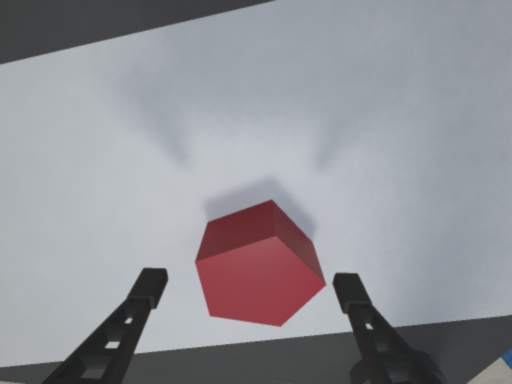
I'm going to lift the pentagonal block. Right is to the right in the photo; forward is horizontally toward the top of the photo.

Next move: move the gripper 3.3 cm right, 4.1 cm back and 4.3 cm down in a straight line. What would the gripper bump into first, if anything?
The pentagonal block
